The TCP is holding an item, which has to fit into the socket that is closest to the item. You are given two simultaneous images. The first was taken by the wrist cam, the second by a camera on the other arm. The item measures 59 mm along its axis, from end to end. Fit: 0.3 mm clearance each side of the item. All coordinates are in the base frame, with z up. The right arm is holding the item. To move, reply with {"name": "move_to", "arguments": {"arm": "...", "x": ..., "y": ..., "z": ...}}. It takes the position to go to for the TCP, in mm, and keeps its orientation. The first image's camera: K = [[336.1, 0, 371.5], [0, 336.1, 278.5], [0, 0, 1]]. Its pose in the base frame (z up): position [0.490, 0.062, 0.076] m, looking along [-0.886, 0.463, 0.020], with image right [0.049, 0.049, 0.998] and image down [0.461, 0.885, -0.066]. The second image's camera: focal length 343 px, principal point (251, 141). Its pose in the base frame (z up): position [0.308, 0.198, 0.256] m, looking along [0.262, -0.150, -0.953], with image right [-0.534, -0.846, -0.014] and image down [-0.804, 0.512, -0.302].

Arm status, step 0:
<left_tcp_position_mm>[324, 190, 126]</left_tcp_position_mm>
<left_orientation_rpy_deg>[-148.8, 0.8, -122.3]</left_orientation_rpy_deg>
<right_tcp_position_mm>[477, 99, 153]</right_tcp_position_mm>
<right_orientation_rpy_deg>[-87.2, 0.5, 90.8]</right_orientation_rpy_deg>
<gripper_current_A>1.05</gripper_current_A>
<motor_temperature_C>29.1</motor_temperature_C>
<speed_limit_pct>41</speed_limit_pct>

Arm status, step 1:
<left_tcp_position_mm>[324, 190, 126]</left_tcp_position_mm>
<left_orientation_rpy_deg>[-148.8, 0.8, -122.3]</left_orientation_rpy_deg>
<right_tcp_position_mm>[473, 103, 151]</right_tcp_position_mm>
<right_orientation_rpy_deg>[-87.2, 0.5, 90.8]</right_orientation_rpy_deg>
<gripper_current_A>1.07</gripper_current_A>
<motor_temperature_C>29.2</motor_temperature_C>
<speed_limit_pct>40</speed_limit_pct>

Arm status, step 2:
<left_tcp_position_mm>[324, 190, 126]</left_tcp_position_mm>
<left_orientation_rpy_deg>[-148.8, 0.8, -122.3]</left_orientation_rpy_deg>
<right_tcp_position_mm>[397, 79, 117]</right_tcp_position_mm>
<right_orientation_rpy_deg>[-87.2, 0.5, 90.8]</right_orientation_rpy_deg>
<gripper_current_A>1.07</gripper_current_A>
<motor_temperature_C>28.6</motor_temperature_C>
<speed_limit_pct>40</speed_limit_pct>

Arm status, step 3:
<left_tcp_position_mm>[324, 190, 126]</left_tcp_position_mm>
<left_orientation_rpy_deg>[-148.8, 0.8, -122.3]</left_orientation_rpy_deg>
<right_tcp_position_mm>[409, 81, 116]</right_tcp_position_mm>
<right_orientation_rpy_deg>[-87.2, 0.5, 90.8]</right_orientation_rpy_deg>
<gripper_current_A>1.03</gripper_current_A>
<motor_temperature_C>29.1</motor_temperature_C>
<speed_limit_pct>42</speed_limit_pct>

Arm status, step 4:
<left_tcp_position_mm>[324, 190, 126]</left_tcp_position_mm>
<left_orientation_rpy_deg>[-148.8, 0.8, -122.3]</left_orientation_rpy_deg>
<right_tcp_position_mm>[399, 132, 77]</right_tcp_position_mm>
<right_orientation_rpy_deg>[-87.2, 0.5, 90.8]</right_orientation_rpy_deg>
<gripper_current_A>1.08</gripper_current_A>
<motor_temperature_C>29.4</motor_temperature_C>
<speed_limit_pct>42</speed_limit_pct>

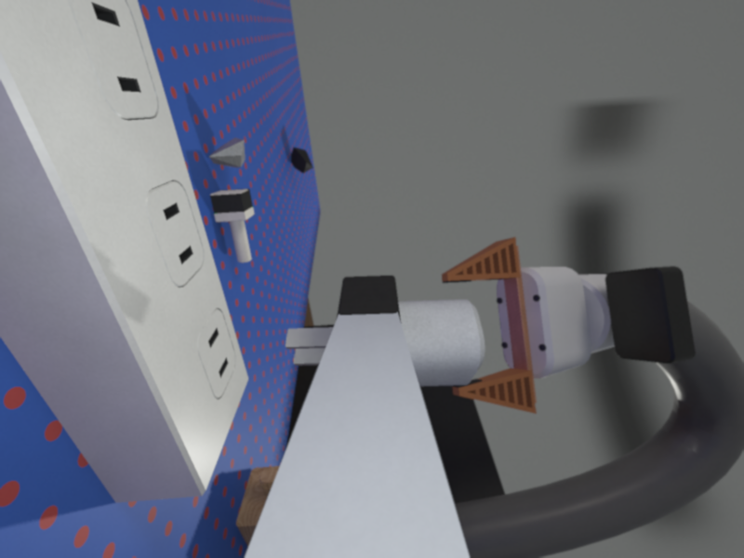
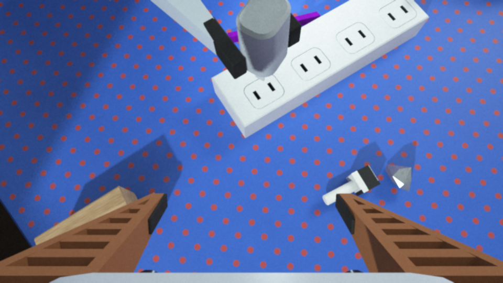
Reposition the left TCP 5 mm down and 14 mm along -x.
{"name": "move_to", "arguments": {"arm": "left", "x": 310, "y": 190, "z": 121}}
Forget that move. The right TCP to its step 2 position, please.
{"name": "move_to", "arguments": {"arm": "right", "x": 397, "y": 79, "z": 117}}
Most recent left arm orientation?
[-148.8, 0.8, -122.3]
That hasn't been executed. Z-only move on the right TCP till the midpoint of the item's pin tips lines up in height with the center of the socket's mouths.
{"name": "move_to", "arguments": {"arm": "right", "x": 399, "y": 132, "z": 52}}
